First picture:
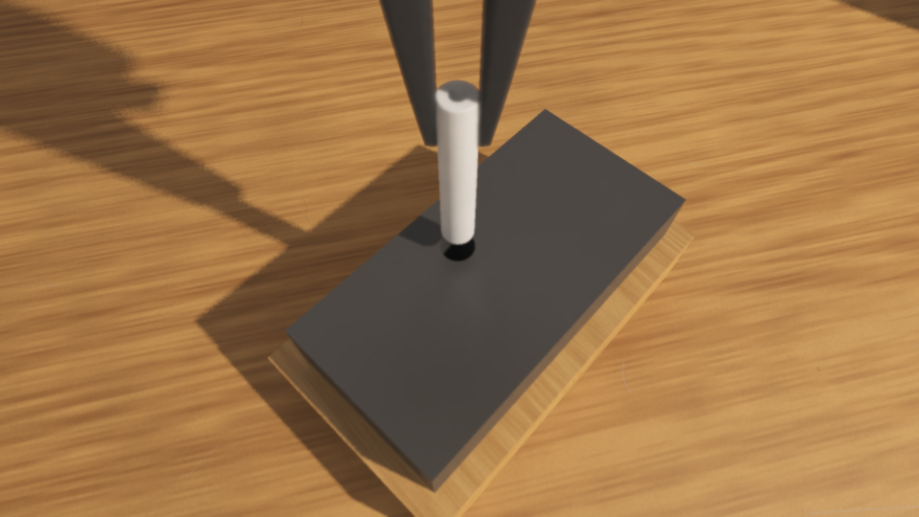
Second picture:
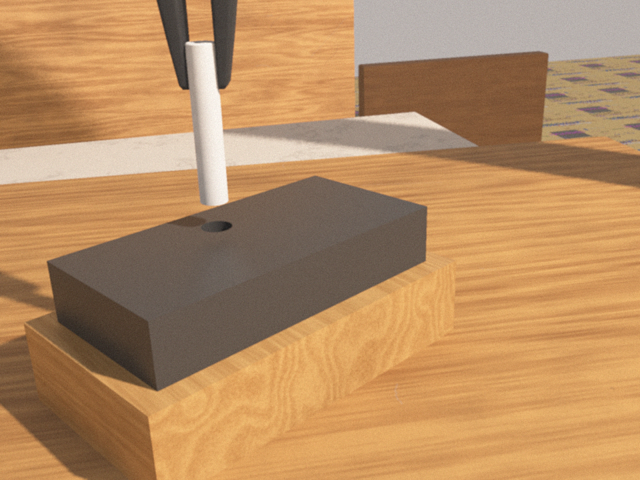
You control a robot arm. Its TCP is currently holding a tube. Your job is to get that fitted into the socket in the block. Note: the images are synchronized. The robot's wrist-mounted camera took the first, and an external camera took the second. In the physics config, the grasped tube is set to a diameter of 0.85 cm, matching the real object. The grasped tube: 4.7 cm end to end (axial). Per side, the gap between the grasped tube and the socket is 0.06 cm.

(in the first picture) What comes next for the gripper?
It's lined up and straight, so guide it straight in.
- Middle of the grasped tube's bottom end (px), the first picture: (457, 230)
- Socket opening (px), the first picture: (457, 245)
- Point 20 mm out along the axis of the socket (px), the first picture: (457, 203)
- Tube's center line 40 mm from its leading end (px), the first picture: (457, 121)
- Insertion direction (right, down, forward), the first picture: [0.00, 0.49, 0.87]
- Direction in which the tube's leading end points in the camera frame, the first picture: [0.00, 0.49, 0.87]
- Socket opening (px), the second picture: (216, 226)
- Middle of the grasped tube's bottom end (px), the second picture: (214, 201)
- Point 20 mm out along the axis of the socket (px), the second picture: (211, 164)
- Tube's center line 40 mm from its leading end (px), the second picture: (202, 67)
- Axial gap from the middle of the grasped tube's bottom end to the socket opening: 8.4 mm
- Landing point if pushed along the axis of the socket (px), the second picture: (216, 226)
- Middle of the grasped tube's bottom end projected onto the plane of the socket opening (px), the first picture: (457, 246)
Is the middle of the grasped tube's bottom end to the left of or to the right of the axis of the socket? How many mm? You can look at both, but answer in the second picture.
0.0 mm
